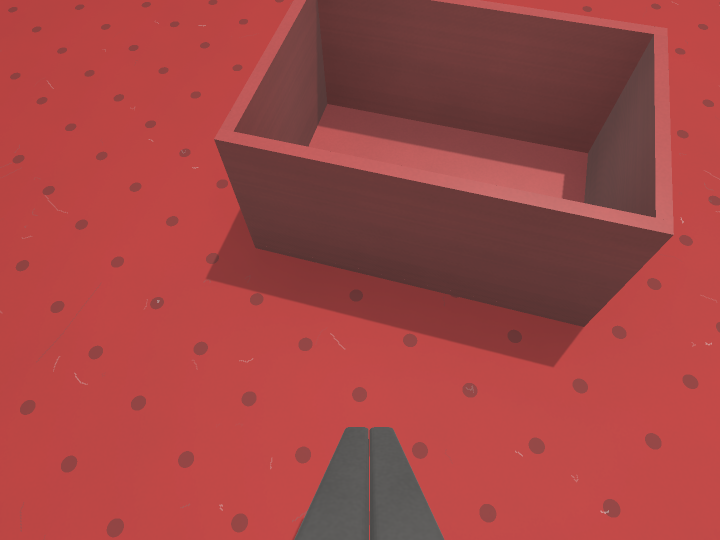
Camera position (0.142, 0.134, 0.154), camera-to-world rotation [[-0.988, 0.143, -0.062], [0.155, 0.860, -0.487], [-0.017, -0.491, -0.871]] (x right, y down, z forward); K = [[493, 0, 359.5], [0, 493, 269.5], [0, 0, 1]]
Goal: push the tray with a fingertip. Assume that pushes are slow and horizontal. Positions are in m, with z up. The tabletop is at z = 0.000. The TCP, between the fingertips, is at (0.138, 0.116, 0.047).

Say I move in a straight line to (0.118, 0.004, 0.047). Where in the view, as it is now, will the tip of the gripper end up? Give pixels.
(375, 72)

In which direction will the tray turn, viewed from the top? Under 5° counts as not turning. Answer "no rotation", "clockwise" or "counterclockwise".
clockwise
